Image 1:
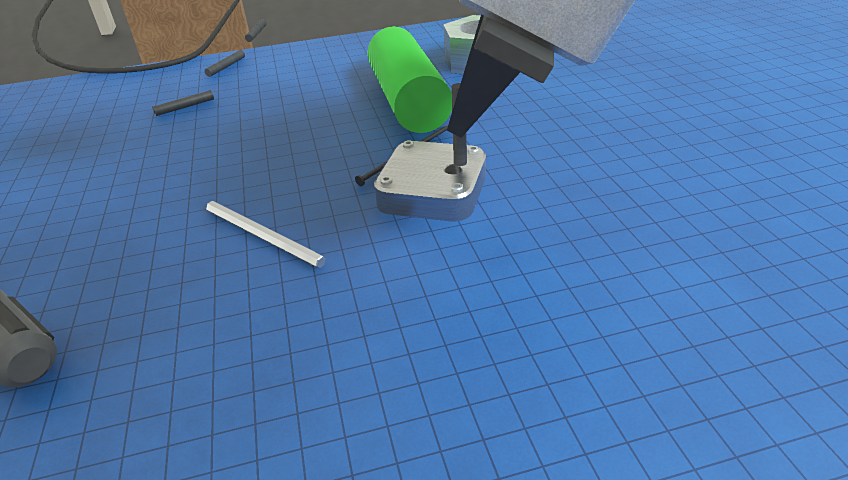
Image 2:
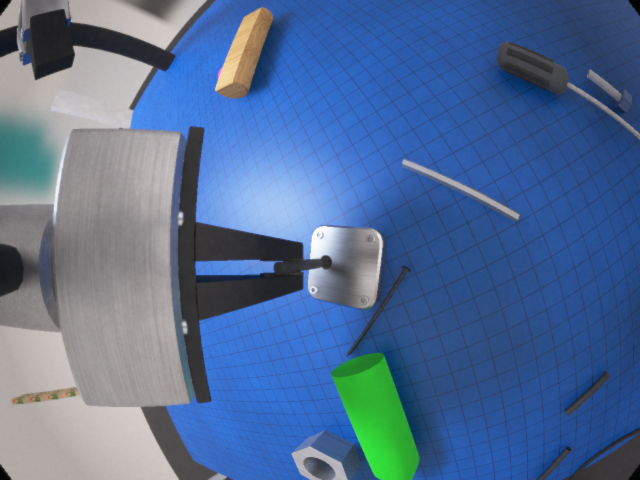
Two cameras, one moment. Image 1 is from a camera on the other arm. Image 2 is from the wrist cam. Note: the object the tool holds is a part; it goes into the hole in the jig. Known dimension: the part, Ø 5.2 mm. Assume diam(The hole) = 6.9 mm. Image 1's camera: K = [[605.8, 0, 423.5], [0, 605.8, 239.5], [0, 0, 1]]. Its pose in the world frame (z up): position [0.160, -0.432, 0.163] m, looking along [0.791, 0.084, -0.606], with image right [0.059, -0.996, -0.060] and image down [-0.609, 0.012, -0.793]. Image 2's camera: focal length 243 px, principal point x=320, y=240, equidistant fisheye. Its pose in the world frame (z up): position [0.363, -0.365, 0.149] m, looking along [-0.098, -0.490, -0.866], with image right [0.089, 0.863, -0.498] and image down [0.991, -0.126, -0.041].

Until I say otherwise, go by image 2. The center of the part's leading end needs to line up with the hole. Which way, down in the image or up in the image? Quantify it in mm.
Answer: 0.2 mm up
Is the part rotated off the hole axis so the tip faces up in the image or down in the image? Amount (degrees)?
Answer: 1.2° up
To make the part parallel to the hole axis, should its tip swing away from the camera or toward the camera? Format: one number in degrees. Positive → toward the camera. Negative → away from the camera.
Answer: -0.4
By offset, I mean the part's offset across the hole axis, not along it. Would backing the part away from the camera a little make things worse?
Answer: Yes
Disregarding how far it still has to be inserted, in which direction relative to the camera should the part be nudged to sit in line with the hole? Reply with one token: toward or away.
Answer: toward
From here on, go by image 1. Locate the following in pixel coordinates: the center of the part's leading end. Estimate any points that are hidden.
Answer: x=460, y=162
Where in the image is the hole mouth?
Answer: x=453, y=169
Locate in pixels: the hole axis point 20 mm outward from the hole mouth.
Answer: x=451, y=122
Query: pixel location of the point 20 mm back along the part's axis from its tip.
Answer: x=459, y=114
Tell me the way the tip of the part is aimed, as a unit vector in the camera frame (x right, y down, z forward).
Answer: [0.05, 0.81, 0.59]
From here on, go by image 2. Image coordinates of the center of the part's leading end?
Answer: x=318, y=263
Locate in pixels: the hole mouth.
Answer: x=325, y=262
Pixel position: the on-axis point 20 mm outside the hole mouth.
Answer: x=303, y=264
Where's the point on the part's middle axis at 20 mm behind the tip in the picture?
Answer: x=294, y=266
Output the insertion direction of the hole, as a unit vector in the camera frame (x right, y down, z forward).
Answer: [0.50, 0.04, 0.87]
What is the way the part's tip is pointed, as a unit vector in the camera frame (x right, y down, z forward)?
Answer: [0.50, 0.02, 0.86]
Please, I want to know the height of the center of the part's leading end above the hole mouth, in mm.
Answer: 2.6
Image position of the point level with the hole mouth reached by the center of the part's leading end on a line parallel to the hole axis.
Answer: x=320, y=263
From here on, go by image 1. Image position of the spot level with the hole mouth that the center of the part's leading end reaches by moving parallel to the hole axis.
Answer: x=460, y=168
